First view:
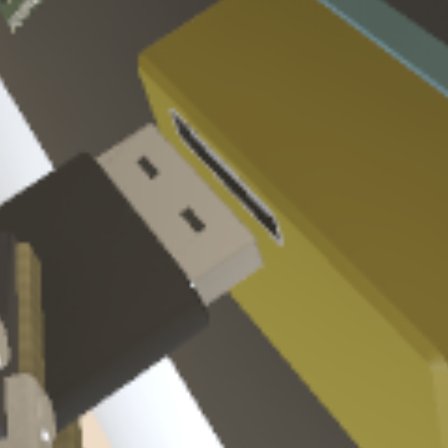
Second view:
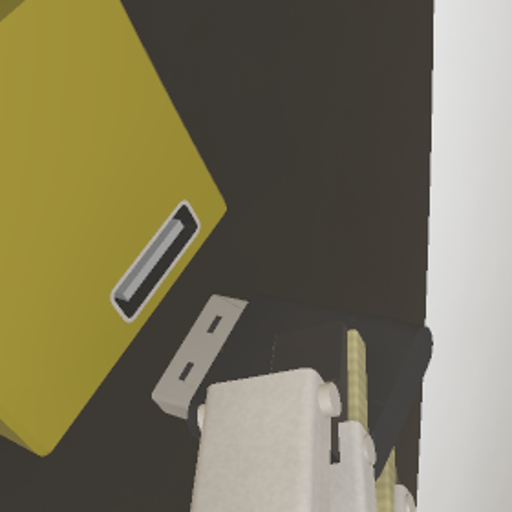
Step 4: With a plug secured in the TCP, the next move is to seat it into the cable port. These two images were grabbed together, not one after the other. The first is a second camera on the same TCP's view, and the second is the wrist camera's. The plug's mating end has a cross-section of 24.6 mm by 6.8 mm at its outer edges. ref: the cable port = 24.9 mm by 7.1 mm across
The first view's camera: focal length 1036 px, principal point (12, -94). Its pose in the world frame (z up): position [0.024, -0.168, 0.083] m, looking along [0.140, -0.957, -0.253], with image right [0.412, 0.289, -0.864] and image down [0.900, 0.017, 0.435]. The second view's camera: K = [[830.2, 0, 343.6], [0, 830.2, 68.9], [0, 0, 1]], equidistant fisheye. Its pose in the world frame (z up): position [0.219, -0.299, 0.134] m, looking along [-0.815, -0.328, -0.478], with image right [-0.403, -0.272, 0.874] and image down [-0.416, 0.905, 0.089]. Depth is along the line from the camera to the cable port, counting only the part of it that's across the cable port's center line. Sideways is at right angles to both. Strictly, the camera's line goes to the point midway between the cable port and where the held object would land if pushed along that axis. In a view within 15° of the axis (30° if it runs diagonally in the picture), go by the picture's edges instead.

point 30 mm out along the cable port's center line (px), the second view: (285, 288)
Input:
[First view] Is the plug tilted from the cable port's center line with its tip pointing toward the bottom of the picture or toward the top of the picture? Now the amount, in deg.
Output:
down, 0.8 degrees
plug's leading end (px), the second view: (189, 352)
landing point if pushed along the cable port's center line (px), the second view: (161, 343)
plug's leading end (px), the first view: (204, 189)
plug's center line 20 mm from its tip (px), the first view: (78, 274)
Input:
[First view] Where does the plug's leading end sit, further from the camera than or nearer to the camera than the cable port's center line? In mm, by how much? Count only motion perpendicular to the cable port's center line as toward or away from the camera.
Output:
nearer, 17.0 mm
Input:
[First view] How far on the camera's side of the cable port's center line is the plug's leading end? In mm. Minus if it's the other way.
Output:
+17.0
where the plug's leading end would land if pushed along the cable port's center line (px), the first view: (249, 158)
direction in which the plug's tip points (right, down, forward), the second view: [-0.86, -0.01, 0.52]
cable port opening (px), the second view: (157, 260)
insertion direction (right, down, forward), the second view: [-0.85, -0.02, 0.53]
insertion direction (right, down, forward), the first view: [0.84, -0.50, 0.20]
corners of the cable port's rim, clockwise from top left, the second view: (184, 201), (198, 226), (129, 320), (111, 296)
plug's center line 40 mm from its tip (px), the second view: (376, 398)
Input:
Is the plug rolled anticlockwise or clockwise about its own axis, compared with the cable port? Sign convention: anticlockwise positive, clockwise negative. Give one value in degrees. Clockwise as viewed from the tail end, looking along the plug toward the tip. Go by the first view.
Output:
+3.0
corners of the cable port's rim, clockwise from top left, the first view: (171, 108), (273, 215), (280, 243), (180, 136)
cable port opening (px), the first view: (223, 172)
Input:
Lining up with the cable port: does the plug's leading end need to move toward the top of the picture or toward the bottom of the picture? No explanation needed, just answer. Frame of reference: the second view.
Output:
up
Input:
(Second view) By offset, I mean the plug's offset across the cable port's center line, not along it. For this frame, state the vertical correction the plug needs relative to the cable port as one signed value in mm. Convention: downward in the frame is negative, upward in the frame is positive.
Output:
+15.5 mm
